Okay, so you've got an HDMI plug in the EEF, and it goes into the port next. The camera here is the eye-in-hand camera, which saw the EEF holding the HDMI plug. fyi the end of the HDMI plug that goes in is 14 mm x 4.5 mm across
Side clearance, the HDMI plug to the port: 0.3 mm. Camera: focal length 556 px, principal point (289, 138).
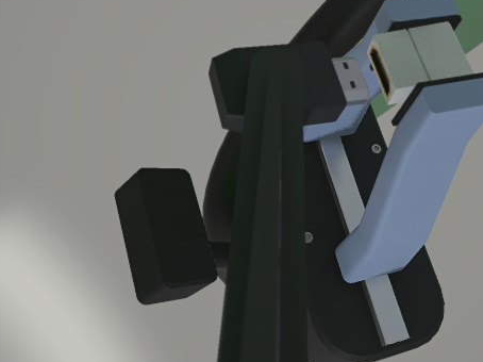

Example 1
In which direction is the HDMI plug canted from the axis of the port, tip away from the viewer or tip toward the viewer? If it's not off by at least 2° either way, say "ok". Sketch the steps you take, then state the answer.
Tip at (360, 78)
30 mm back along its center line: (257, 88)
If it were straight, that would be at (255, 98)
The difference has a component of 2.7 px toward the viewer
At about 0.58 px/mm, that's 2.7 / 0.58 = 4.7 mm
Its back end leans asin(4.7 / 30) = 9° that way, so its tip points away from the viewer
=> Away
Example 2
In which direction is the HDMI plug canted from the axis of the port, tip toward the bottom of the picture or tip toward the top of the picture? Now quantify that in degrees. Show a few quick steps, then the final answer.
Tip at (360, 78)
30 mm back along its center line: (257, 88)
If it were straight, that would be at (255, 98)
The difference has a component of 9.0 px toward the top of the picture
At about 3.81 px/mm, that's 9.0 / 3.81 = 2.4 mm
Its back end leans asin(2.4 / 30) = 5° that way, so its tip points toward the bottom of the picture
=> Down, 5°
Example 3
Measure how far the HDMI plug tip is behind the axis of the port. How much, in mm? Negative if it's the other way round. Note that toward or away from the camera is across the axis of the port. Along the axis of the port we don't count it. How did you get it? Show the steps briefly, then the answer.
Tip at (360, 78), port at (380, 70)
Gap along the axis ≈ 6.8 mm
Pushed straight in, it lands at (382, 73)
Its miss has a component of 1.6 px toward the viewer
Scale that way ≈ 1.34 px/mm
Offset = 1.6 / 1.34 = 1.2 mm
=> -1.2
